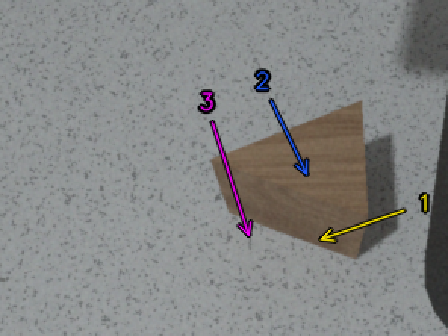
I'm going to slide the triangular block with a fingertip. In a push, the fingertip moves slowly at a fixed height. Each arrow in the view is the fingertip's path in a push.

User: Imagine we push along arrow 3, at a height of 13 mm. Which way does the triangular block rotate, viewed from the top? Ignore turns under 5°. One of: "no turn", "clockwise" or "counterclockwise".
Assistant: counterclockwise
